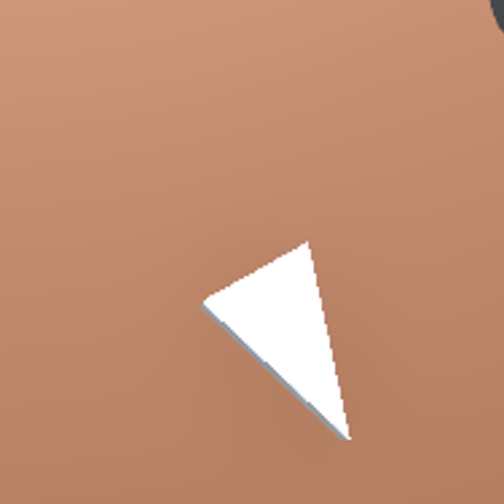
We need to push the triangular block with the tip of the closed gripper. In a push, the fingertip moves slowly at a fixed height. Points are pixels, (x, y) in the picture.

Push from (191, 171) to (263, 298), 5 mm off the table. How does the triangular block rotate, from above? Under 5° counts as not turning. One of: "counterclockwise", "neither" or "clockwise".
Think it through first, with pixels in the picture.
In the picture, it goes mostly down.
The center of mass is at (283, 330).
The push's line passes through the center of mass.
Pushing down, through the center of mass, slides it with almost no turn.
Answer: neither
